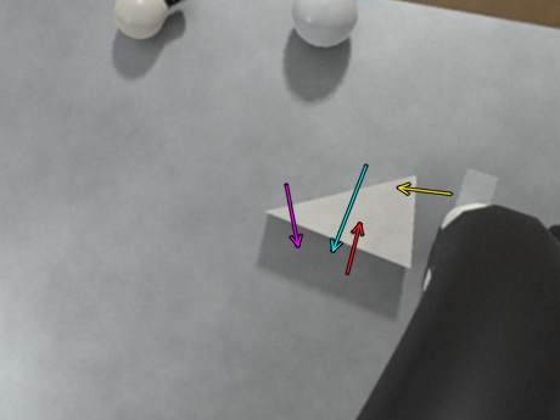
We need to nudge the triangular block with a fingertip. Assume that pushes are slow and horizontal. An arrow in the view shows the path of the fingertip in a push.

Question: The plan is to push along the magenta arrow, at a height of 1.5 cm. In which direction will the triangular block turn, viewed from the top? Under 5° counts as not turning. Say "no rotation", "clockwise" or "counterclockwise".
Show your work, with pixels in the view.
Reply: The push goes from (286, 184) to (297, 245).
In the view, it goes mostly down.
The center of mass is at (362, 218).
The push's line passes left of the center of mass.
Pushing down, left of the center of mass, turns it counterclockwise.
Answer: counterclockwise
